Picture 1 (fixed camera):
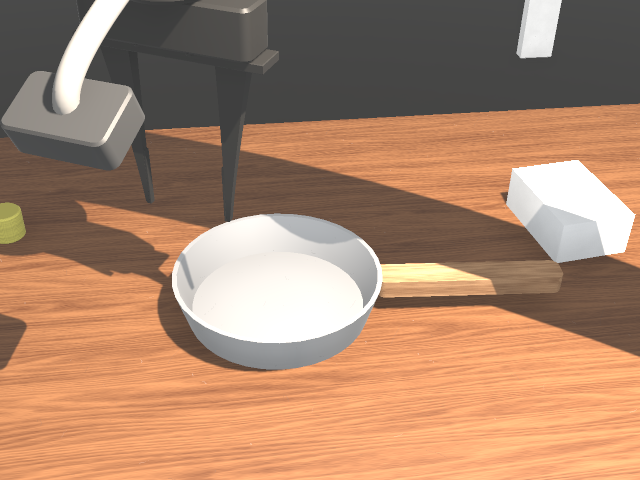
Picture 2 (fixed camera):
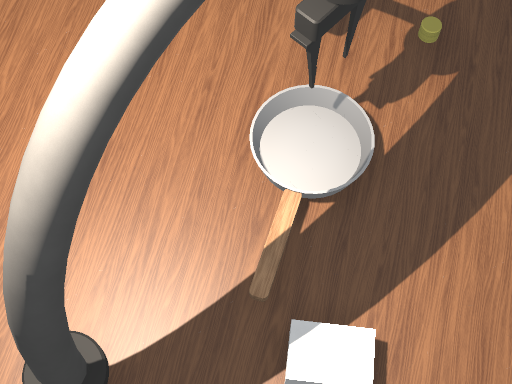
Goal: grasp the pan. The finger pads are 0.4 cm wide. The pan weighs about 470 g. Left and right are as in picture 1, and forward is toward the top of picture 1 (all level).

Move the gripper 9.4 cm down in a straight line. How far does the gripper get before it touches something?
About 8.5 cm
